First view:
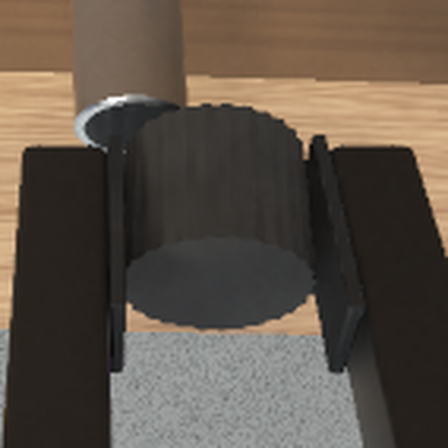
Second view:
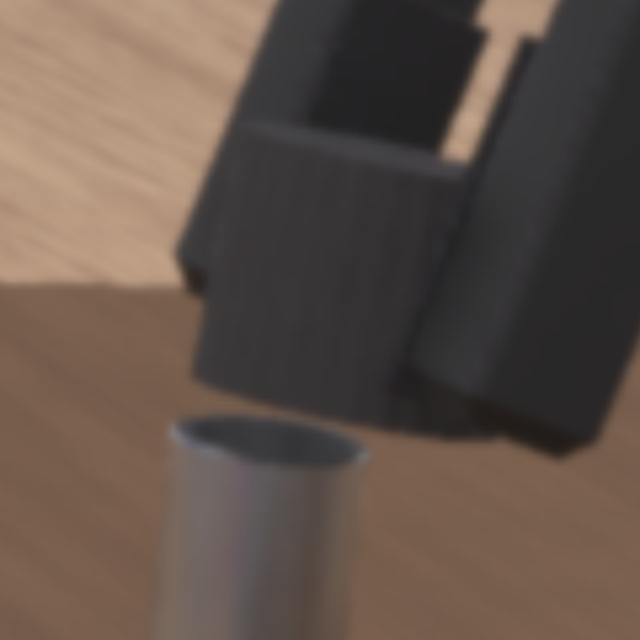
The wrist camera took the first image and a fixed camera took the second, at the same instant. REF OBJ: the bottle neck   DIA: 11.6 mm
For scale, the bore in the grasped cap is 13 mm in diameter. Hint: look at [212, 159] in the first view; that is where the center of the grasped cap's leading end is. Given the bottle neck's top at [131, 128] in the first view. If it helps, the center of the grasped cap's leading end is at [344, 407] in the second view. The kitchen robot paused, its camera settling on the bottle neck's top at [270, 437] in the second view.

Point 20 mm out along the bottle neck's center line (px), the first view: [138, 315]
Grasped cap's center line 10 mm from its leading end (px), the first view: [214, 246]
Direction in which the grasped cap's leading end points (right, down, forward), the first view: [0.05, -0.85, 0.52]
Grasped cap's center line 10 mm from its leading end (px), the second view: [380, 232]
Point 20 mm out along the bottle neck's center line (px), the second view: [309, 94]
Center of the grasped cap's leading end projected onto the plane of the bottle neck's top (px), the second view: [336, 472]
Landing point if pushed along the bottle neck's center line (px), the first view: [209, 126]
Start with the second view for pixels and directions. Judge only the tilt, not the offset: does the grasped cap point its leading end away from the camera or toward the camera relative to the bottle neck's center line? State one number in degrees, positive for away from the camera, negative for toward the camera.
-6
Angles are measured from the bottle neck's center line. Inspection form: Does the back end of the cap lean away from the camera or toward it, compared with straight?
The back end leans 6° away from the camera.
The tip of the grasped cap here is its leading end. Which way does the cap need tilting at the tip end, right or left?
Right
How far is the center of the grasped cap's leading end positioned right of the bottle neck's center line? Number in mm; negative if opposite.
+3.9
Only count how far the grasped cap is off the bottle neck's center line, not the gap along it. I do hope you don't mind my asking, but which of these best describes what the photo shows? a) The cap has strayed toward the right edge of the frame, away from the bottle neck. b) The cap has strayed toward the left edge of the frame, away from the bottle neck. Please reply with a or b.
a
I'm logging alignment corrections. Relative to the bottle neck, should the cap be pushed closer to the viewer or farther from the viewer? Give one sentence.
It should be pushed farther from the viewer.
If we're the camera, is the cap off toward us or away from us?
toward us
